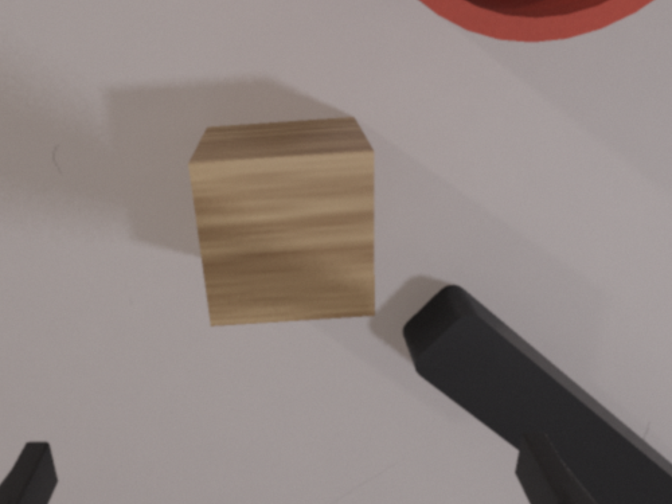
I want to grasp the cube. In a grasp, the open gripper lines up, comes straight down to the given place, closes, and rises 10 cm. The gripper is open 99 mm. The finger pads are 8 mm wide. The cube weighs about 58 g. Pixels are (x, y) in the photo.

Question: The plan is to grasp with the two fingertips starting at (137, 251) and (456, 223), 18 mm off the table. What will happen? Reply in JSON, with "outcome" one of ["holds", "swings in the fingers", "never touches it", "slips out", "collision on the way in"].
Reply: {"outcome": "holds"}
